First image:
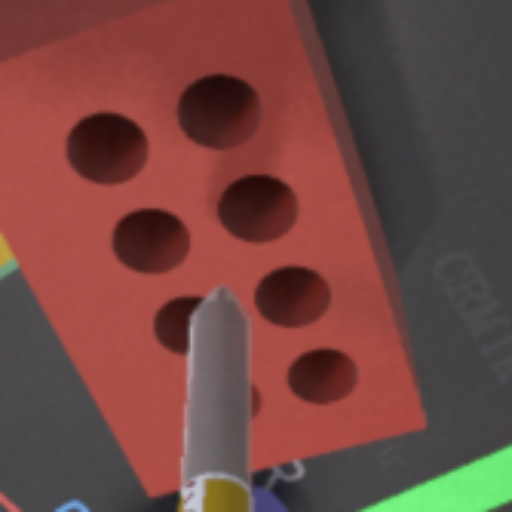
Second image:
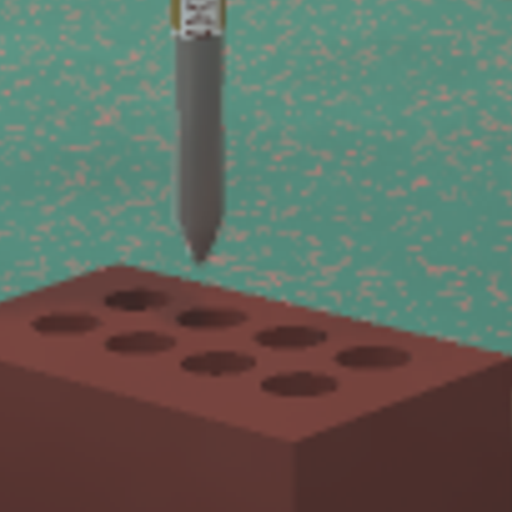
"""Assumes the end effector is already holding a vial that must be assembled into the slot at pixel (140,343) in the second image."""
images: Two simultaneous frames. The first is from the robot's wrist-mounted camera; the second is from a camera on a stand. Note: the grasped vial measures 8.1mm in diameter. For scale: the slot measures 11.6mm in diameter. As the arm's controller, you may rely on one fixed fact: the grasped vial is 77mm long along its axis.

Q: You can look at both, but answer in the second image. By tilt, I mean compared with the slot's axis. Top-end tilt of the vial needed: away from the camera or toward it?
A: The top end needs tilting 3° away from the camera.

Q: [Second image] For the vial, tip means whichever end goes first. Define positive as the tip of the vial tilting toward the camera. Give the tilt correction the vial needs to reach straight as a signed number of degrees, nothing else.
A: 3

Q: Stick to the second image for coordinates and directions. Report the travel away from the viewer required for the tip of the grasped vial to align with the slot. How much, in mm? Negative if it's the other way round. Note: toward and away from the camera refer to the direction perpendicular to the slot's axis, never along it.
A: -4

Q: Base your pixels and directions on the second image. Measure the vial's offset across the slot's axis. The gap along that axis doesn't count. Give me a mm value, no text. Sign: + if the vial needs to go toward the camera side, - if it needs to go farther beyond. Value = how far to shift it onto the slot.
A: 4
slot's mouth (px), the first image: x=150, y=241
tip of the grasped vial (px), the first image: x=222, y=289
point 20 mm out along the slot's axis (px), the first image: x=142, y=322
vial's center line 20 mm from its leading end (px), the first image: x=219, y=387
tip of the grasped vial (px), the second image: x=200, y=265
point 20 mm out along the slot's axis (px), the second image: x=137, y=222
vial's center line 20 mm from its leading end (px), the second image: x=199, y=145
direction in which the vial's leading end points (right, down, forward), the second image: [0.09, 0.92, 0.38]
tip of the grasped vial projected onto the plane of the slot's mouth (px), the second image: x=202, y=333
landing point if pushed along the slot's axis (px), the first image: x=222, y=246

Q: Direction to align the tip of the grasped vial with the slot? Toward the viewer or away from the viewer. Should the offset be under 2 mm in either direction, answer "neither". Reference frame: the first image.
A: neither
